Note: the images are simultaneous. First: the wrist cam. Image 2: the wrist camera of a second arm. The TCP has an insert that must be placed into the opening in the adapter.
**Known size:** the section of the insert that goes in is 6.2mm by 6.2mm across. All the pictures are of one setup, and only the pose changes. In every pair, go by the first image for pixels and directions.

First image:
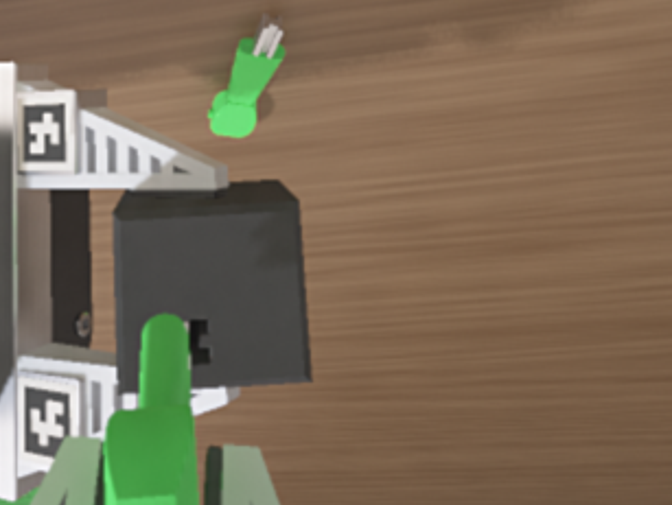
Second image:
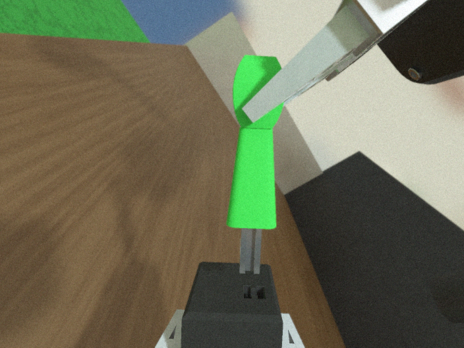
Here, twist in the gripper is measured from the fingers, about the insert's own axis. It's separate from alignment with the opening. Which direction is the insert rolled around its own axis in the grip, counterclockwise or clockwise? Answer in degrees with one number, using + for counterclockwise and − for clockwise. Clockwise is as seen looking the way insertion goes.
7.5
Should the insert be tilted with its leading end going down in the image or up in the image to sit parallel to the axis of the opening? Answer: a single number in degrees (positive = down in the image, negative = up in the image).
0.2
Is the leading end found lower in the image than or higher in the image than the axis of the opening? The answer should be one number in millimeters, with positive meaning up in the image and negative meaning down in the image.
2
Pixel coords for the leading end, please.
[170, 344]
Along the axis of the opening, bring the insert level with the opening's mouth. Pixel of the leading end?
[170, 329]

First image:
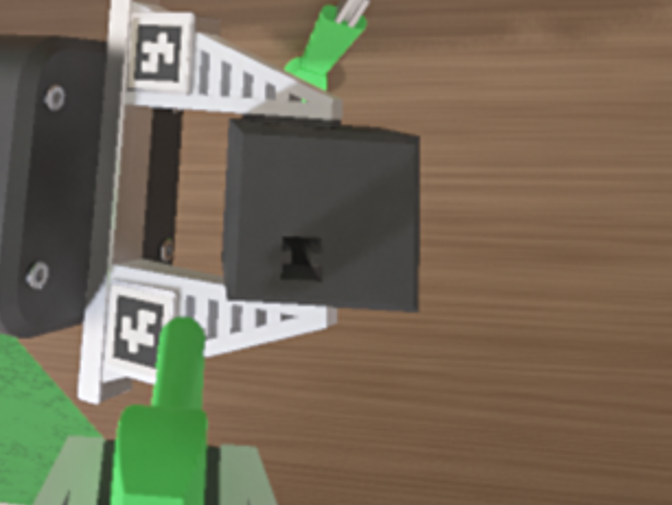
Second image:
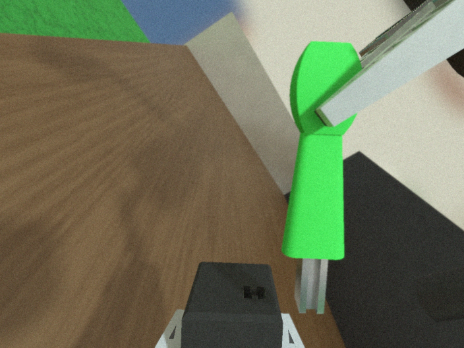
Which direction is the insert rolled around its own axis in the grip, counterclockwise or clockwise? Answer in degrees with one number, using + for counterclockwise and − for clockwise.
0.0
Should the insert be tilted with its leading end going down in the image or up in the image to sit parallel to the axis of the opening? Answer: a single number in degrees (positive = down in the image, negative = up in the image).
-0.1
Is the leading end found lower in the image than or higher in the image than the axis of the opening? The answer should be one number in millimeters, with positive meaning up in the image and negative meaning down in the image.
-12
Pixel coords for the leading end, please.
[185, 347]
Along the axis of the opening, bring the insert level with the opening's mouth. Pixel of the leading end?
[186, 332]

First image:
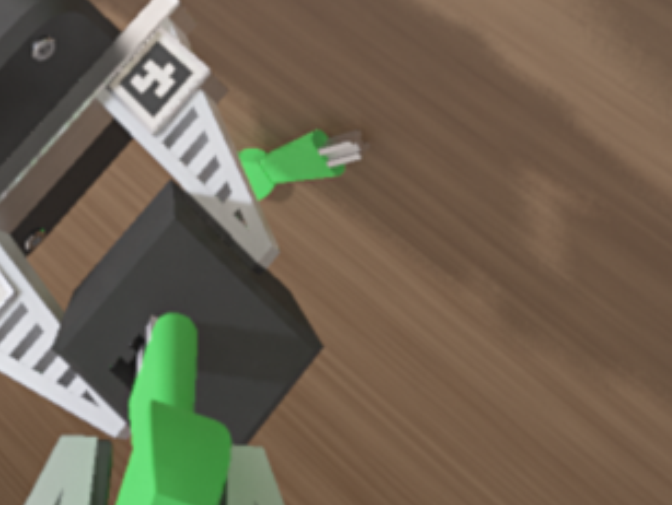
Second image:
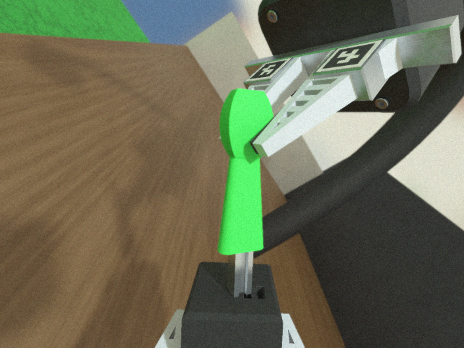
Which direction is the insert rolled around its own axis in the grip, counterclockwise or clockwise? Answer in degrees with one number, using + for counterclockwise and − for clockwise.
-14.9
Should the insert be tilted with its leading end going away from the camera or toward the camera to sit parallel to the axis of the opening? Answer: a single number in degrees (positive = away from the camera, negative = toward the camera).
0.0
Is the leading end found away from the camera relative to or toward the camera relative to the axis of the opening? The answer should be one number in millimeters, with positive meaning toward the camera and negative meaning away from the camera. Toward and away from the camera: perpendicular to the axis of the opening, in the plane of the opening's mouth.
4
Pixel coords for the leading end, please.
[163, 341]
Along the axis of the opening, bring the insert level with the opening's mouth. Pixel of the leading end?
[163, 341]

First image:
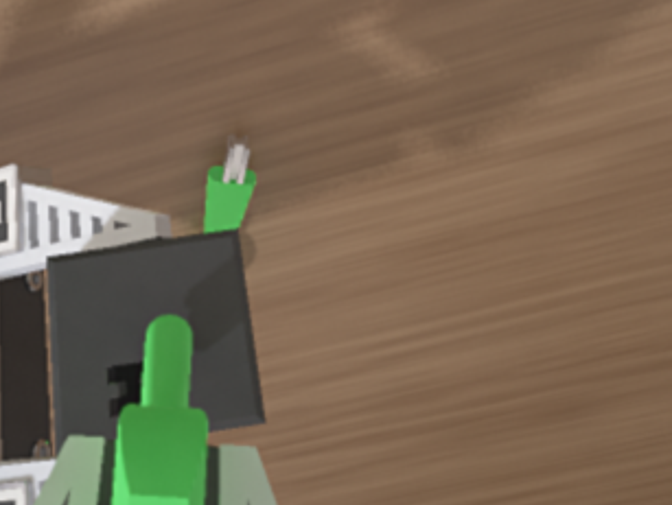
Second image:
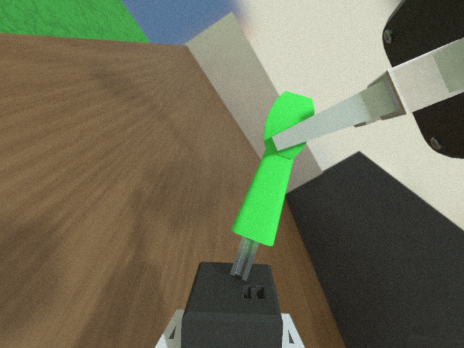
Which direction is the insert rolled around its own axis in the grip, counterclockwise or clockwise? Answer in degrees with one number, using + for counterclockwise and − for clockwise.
0.0
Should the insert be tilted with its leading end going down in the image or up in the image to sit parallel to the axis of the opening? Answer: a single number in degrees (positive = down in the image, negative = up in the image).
15.2
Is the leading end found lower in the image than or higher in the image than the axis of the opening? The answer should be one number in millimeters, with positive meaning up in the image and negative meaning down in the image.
6
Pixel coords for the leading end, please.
[168, 345]
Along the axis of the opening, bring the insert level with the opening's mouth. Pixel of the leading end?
[169, 346]

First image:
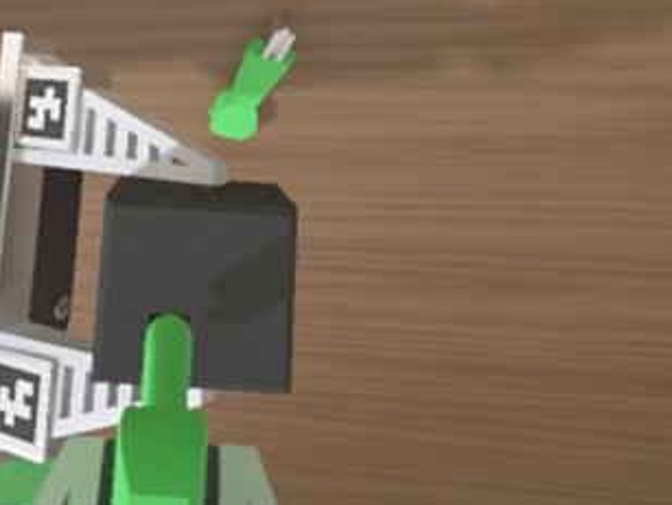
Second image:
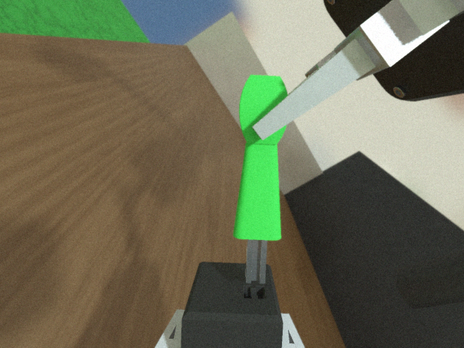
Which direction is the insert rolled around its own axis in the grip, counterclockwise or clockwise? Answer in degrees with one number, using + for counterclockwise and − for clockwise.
0.0
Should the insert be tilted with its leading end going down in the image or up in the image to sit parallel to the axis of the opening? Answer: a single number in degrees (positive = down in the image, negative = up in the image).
0.0
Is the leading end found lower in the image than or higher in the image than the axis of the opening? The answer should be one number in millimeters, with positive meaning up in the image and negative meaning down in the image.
0
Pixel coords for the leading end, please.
[168, 345]
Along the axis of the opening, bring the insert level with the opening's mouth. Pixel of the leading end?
[169, 338]
